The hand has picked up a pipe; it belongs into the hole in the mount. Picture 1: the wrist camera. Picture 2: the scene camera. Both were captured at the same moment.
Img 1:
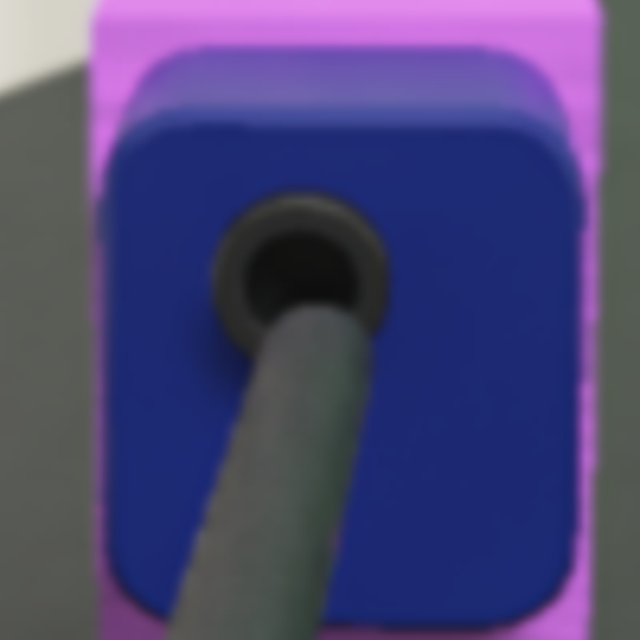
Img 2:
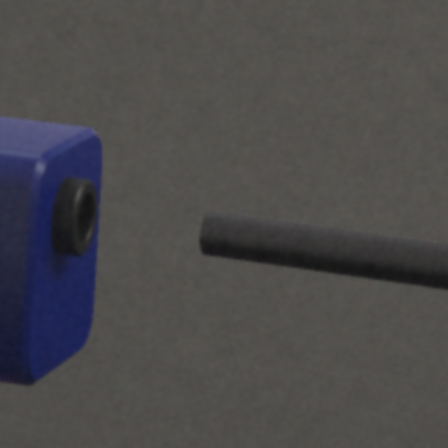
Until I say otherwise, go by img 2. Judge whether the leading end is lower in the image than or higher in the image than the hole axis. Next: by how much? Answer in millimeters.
higher, 0.3 mm
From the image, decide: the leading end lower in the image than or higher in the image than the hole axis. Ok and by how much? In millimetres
higher, 0.3 mm
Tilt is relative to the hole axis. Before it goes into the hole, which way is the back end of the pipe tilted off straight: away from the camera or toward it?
The back end is tilted 3° toward the camera.
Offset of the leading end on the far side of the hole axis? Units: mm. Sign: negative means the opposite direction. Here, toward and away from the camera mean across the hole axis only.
1.4
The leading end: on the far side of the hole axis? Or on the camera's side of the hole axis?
far side
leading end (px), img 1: [317, 361]
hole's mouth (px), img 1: [300, 288]
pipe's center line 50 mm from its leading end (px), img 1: [249, 610]
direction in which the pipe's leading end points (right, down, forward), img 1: [0.11, -0.24, 0.97]
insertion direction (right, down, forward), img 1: [0.05, -0.24, 0.97]
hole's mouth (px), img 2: [85, 218]
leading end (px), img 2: [207, 232]
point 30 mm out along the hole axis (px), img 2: [266, 241]
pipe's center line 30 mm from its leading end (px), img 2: [388, 258]
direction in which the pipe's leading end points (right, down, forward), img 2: [-0.94, -0.13, 0.31]
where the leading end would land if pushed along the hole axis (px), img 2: [88, 216]
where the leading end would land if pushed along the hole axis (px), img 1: [321, 289]
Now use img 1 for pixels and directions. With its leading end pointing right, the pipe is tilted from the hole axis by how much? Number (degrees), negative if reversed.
3
